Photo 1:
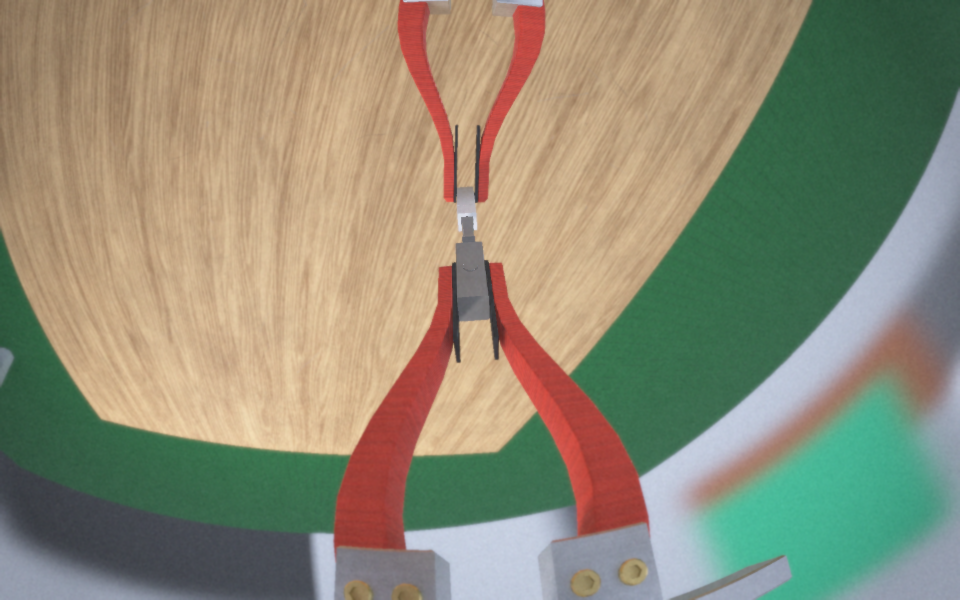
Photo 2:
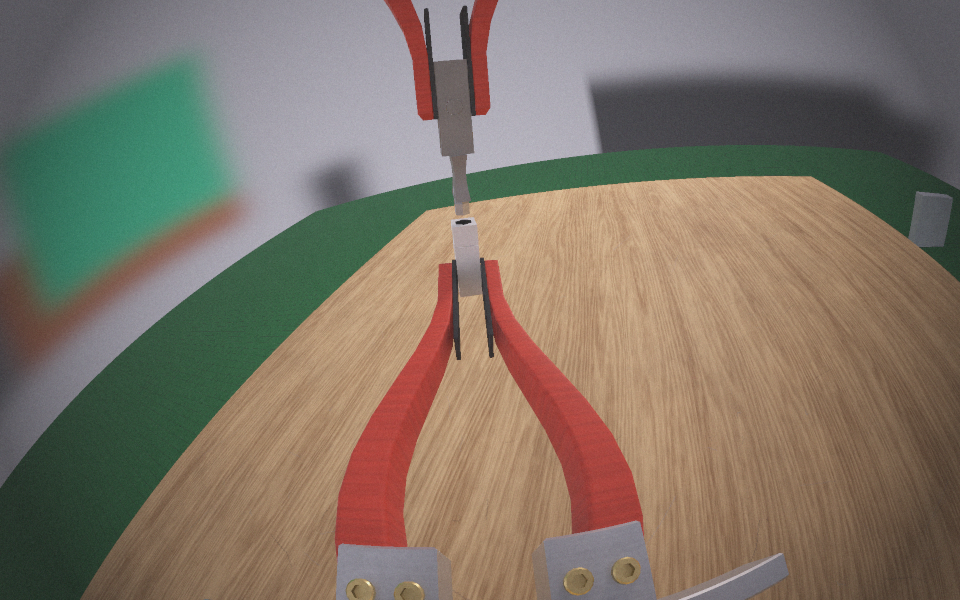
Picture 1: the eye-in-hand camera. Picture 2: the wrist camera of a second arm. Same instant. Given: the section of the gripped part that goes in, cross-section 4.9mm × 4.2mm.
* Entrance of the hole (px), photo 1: (467, 222)
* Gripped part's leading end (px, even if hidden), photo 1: (467, 225)
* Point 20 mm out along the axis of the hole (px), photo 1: (469, 251)
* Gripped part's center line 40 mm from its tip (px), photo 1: (472, 295)
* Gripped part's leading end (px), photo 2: (462, 213)
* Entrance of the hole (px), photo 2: (463, 222)
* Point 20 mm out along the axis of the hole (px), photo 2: (457, 157)
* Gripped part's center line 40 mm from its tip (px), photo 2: (450, 81)
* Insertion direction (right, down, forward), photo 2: [0.07, 0.86, 0.50]
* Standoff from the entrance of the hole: 2.8 mm
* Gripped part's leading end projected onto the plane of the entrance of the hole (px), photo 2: (463, 222)
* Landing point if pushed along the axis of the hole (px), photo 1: (467, 222)
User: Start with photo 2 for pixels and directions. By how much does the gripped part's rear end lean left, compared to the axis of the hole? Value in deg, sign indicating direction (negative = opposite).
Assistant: 0.0
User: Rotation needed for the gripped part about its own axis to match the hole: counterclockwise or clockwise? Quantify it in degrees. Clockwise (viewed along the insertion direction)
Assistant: 0.0°
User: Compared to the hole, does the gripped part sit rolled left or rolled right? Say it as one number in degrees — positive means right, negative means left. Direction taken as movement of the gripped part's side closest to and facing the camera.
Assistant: 0.0
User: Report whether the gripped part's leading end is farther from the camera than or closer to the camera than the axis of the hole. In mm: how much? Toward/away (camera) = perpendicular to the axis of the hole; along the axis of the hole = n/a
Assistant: 0.0 mm
